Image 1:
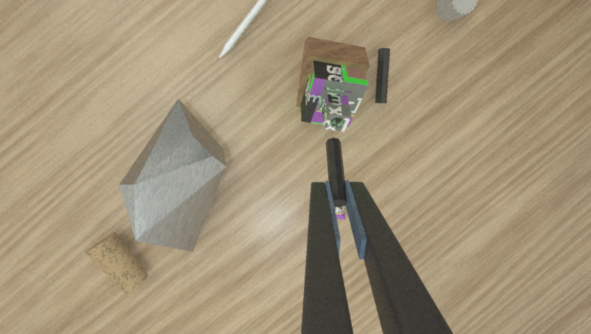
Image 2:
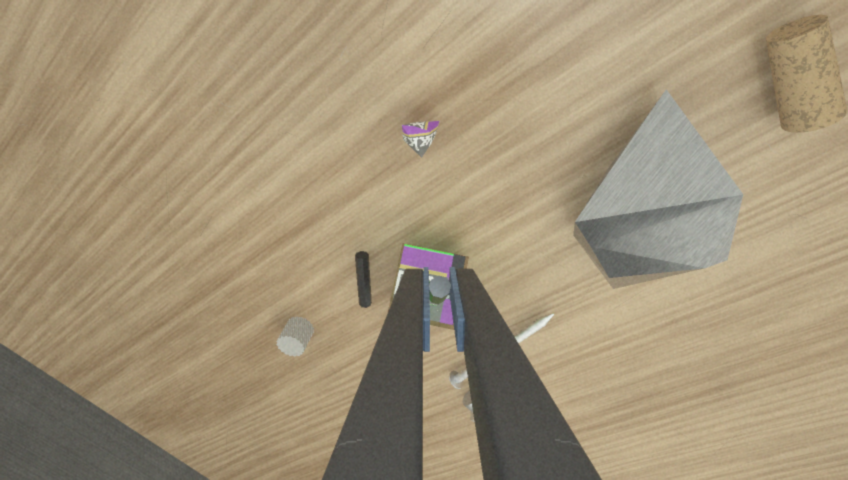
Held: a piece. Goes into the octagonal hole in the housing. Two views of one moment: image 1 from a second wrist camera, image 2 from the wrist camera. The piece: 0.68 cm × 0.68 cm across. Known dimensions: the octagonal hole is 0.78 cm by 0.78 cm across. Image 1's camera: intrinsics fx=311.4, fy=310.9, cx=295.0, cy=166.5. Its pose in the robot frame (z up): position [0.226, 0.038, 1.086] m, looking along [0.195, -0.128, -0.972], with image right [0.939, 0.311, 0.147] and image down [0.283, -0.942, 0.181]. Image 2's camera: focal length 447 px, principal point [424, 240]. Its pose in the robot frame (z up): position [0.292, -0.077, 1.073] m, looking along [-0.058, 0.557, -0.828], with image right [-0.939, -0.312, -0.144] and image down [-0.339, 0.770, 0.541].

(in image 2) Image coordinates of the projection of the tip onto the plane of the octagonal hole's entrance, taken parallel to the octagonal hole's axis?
[436, 296]

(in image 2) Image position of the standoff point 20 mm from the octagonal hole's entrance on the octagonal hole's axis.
[427, 286]

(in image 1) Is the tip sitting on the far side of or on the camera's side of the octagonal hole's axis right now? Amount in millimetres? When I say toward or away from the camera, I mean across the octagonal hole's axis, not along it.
camera's side, 3.8 mm

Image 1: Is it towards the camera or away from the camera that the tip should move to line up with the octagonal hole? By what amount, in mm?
away, 3.8 mm

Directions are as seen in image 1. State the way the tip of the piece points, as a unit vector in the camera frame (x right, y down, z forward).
[0.00, -0.82, 0.57]

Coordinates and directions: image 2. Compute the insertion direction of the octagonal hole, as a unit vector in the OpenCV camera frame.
[0.01, 0.17, 0.99]

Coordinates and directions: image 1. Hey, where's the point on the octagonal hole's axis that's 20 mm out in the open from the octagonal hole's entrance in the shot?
[340, 152]

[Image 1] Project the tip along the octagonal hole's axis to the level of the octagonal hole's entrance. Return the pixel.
[330, 118]

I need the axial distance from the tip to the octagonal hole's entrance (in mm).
16.4 mm

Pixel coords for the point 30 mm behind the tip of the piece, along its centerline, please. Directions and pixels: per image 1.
[338, 195]

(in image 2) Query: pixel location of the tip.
[436, 295]

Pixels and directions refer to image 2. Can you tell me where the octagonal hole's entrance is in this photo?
[427, 289]

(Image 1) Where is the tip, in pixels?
[333, 142]

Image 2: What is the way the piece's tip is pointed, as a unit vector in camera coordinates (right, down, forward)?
[0.00, 0.20, 0.98]

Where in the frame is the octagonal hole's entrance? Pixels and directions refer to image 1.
[337, 122]

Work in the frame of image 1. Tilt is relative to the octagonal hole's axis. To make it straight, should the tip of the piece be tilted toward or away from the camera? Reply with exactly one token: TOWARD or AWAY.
AWAY

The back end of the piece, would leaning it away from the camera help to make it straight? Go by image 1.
No
